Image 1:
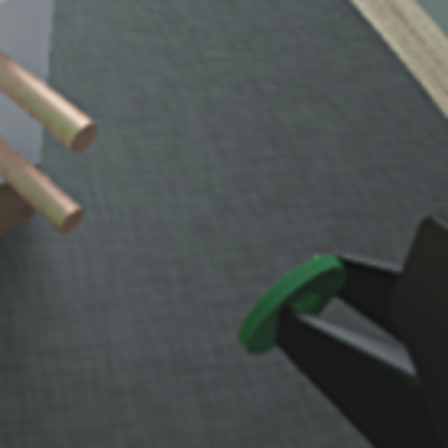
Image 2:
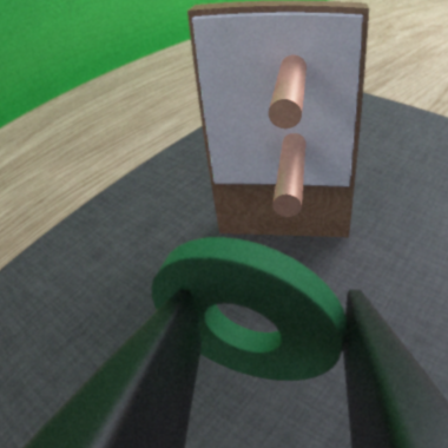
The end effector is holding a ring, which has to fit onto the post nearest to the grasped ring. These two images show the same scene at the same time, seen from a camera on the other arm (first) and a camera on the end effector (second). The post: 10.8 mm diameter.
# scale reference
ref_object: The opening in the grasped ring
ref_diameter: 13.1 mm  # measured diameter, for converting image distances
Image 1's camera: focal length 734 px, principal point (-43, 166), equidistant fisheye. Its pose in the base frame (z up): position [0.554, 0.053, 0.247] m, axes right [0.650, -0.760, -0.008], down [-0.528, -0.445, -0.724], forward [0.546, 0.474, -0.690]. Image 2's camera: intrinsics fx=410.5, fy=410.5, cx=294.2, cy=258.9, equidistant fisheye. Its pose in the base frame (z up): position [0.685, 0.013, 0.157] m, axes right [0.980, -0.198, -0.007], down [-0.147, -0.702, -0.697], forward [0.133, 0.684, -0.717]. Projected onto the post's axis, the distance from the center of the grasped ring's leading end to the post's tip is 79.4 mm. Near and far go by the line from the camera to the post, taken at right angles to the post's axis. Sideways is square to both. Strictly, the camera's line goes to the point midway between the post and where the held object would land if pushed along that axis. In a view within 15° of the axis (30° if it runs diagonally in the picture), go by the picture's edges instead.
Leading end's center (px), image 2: (250, 309)
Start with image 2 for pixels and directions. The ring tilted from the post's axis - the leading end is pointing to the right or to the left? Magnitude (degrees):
Right, 12 degrees
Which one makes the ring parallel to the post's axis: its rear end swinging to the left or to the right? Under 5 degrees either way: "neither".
Right
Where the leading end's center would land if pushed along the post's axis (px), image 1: (85, 130)
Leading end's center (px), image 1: (287, 300)
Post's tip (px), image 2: (285, 114)
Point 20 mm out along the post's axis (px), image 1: (129, 175)
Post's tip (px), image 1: (84, 137)
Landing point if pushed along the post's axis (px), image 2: (285, 105)
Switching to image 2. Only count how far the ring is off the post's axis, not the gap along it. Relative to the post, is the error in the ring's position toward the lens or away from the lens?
Toward the lens
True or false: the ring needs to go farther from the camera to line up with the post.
True
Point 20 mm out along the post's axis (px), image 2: (279, 144)
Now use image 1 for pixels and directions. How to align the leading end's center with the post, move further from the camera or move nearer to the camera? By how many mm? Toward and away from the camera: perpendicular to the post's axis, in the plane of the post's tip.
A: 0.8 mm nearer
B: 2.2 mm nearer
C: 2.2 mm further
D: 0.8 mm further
C
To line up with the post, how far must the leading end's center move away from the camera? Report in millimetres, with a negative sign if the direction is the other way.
2.2
